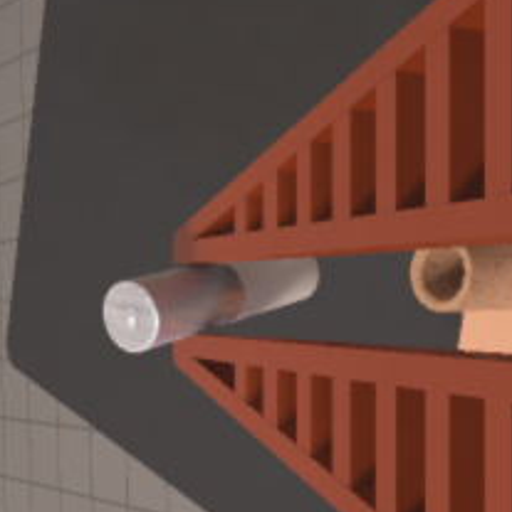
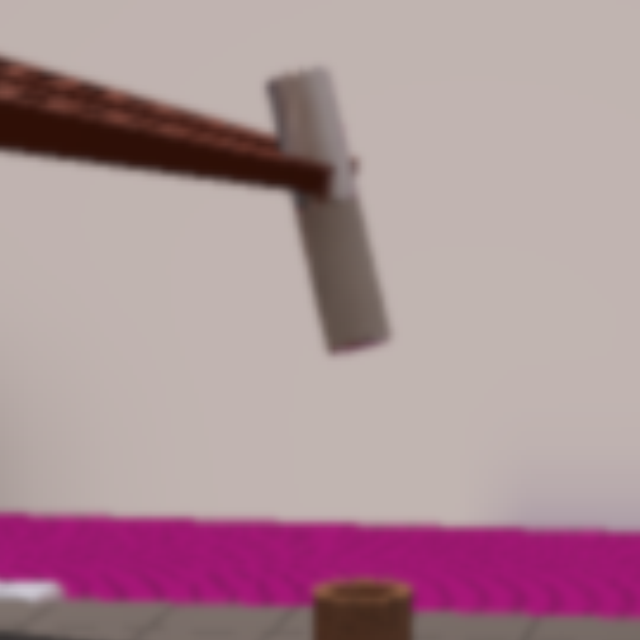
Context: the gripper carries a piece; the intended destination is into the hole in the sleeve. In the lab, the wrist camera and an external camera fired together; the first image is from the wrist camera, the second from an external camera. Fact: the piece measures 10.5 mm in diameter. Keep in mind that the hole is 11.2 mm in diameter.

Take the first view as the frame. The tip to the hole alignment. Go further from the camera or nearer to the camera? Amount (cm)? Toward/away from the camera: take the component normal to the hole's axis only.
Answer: Further, 0.01 cm
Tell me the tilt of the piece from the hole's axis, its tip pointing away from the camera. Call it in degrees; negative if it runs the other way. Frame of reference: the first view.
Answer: 16
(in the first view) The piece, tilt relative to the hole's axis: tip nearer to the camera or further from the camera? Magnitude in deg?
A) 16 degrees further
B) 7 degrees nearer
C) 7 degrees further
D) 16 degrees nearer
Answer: A
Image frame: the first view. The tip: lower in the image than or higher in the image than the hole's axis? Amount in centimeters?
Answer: Lower, 0.01 cm
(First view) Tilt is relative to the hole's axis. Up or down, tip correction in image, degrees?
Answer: Down 9°
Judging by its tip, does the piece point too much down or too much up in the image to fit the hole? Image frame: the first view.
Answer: up
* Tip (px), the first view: (294, 271)
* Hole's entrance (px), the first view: (440, 272)
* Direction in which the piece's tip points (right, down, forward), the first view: [0.61, -0.17, 0.77]
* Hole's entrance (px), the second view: (362, 589)
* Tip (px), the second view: (360, 347)
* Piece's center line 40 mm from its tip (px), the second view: (302, 100)
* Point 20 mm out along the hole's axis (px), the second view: (361, 465)
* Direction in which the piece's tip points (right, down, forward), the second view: [0.23, 0.97, -0.06]
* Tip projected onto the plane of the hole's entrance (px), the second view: (361, 589)
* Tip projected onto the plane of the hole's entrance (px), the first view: (440, 273)
